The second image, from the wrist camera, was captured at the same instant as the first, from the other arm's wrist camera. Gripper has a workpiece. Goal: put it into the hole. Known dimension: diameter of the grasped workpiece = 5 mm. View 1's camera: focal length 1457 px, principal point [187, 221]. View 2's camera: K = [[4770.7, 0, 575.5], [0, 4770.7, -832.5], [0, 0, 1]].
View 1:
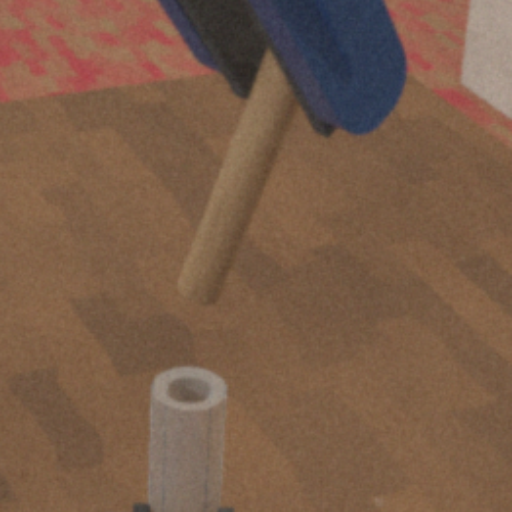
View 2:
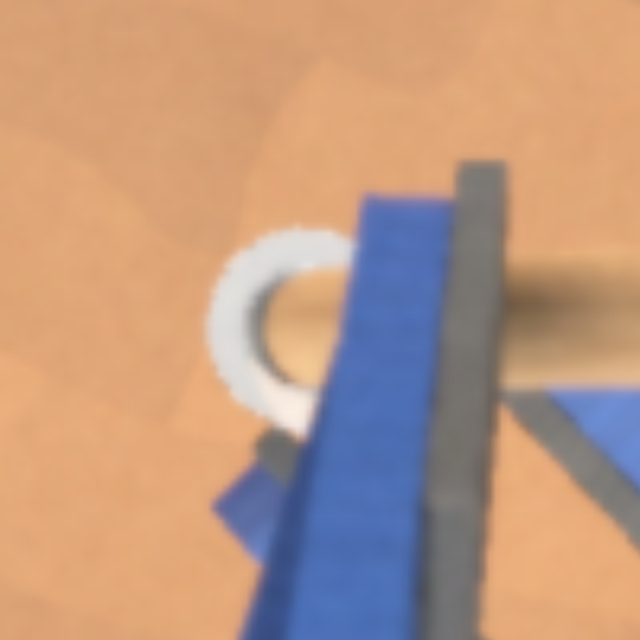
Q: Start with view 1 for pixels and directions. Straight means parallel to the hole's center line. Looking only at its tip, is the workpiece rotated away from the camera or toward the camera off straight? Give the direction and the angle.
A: Away from the camera, 16°
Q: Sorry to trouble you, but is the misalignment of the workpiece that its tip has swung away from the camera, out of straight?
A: Yes
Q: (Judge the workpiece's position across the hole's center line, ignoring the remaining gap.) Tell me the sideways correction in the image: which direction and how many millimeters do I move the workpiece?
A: Left, 0.7 mm
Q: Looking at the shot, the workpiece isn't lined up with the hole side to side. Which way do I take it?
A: Left
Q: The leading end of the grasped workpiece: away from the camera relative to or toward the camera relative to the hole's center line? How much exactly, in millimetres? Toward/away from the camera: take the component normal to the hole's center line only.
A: toward, 1.7 mm
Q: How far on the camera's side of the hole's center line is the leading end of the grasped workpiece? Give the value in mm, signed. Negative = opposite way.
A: +1.7
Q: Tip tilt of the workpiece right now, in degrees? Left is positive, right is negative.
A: +13°
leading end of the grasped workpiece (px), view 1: [199, 288]
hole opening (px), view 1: [189, 388]
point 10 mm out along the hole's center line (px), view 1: [192, 316]
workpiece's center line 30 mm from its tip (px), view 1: [278, 90]
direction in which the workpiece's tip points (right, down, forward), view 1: [-0.26, 0.68, 0.69]
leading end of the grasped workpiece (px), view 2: [320, 327]
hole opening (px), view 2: [303, 326]
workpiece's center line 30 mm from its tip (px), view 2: [558, 319]
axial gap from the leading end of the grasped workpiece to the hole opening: 14.8 mm
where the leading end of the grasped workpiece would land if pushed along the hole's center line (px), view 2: [339, 343]
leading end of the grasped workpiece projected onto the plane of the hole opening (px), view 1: [194, 396]
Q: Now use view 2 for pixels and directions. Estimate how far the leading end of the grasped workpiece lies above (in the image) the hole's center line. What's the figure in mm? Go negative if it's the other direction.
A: -0.8
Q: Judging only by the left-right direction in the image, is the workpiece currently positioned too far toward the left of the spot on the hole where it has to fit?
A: No
